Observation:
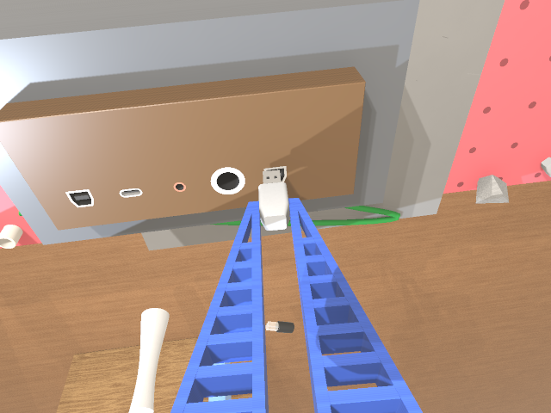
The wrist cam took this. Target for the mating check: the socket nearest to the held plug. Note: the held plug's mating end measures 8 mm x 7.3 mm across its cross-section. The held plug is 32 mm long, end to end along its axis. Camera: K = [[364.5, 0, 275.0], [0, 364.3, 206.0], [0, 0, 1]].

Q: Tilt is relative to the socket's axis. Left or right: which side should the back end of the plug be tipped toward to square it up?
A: Right
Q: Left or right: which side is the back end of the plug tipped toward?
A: Left
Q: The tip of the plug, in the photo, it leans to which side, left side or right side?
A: right
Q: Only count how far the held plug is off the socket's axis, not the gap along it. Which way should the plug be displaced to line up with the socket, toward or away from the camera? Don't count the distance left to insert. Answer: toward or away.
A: away
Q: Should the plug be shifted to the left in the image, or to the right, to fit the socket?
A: It should be shifted to the right.
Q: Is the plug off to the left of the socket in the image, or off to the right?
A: It's off to the left.
